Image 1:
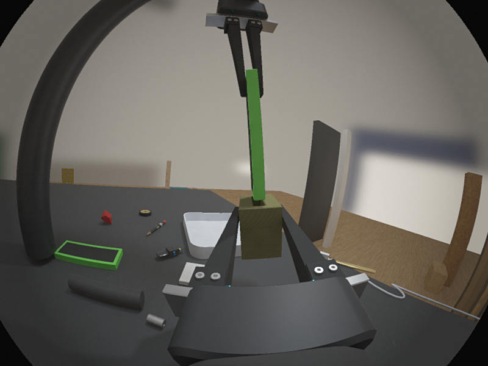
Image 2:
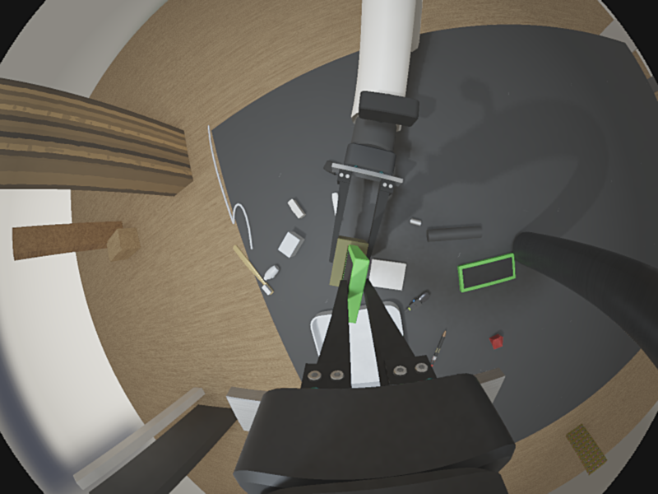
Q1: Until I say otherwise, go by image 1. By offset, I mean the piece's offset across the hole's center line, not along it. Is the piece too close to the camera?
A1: Yes.
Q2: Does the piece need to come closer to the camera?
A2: No.
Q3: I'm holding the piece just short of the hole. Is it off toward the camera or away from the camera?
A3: It's off toward the camera.
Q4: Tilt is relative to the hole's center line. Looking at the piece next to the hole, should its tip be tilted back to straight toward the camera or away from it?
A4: Its tip should be tilted back toward the camera.
